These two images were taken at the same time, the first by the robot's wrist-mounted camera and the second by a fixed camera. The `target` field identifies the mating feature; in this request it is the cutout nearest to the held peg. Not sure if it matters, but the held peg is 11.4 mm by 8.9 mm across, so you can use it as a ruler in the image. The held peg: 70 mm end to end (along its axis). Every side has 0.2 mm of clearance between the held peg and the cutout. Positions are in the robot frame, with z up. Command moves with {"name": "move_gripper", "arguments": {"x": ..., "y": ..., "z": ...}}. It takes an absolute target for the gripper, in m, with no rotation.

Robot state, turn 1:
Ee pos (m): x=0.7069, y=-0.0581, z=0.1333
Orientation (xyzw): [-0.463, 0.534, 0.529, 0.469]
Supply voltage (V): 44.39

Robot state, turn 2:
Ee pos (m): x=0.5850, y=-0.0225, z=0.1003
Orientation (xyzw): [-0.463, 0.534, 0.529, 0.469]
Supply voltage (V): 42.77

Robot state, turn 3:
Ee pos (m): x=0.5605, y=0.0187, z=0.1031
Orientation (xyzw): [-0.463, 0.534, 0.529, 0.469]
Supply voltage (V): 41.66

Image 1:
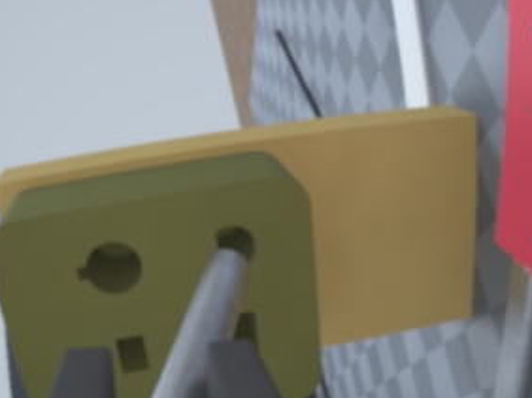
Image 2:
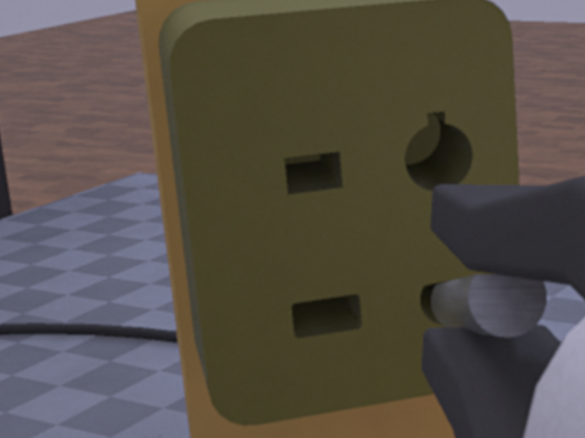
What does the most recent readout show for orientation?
[-0.463, 0.534, 0.529, 0.469]
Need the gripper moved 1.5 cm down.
{"name": "move_gripper", "arguments": {"x": 0.5605, "y": 0.0187, "z": 0.0881}}
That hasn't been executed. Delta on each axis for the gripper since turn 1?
x=-0.1464, y=0.0768, z=-0.0302
